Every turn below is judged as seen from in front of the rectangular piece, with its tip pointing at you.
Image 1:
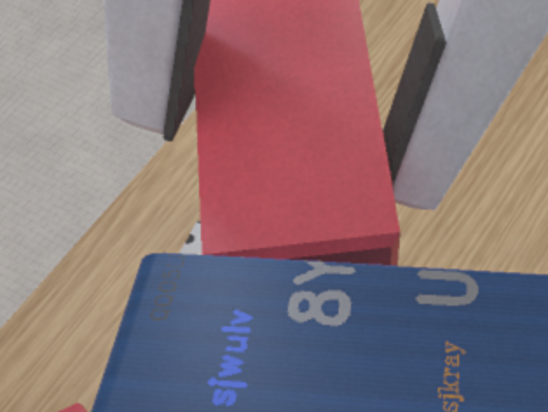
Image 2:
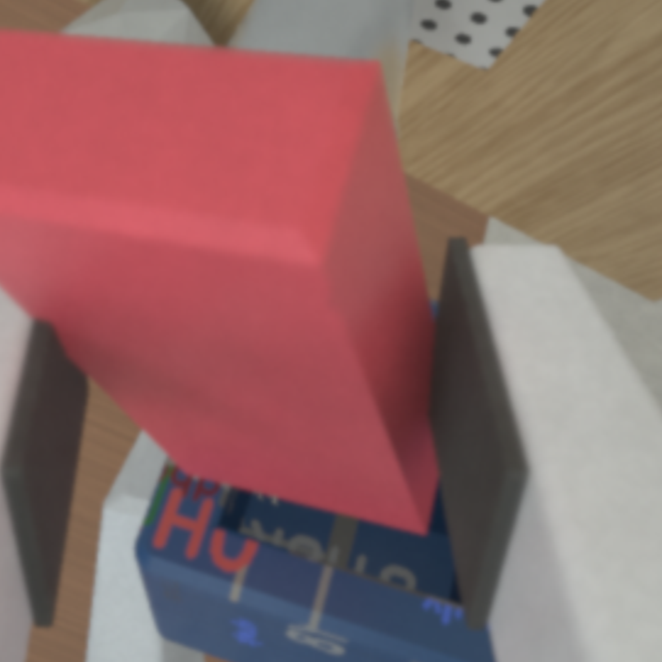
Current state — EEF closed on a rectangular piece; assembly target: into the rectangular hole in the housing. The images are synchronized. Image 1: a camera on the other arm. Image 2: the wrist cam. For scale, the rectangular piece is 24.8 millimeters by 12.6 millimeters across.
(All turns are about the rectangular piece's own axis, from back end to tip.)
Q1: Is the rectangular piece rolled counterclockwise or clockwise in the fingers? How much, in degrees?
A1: counterclockwise, 17 degrees
